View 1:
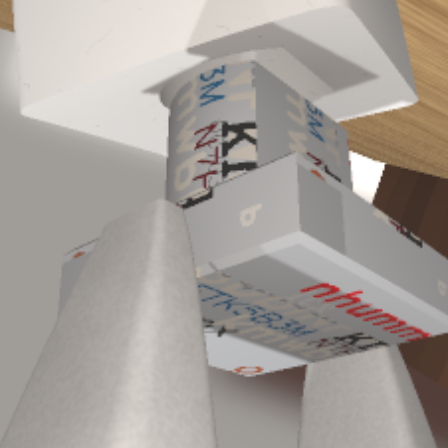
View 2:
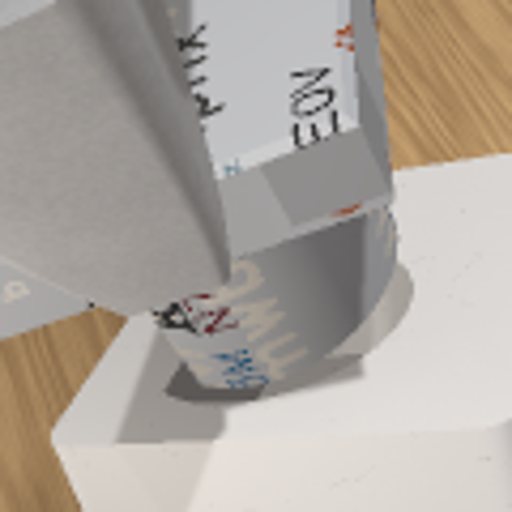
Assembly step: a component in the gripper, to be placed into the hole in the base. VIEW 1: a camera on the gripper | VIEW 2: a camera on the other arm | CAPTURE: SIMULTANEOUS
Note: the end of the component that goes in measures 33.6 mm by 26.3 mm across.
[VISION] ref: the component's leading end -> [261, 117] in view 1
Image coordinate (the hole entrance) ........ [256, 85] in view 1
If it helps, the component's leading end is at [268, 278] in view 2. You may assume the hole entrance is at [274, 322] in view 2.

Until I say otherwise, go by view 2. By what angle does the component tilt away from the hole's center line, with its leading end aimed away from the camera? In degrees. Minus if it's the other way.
17
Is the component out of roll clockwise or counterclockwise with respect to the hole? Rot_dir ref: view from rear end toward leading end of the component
counterclockwise
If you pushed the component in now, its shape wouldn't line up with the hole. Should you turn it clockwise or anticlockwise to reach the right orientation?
Turn it clockwise.
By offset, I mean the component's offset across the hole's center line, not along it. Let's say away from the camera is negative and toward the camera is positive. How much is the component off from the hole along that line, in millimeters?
-1 mm
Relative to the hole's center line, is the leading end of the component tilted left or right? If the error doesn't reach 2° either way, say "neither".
right
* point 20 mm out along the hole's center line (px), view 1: [274, 192]
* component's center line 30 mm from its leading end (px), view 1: [266, 270]
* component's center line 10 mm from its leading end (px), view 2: [238, 227]
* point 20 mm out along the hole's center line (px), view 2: [230, 183]
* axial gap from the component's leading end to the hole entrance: 6 mm
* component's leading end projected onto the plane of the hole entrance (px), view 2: [280, 317]
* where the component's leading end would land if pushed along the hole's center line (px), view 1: [257, 87]
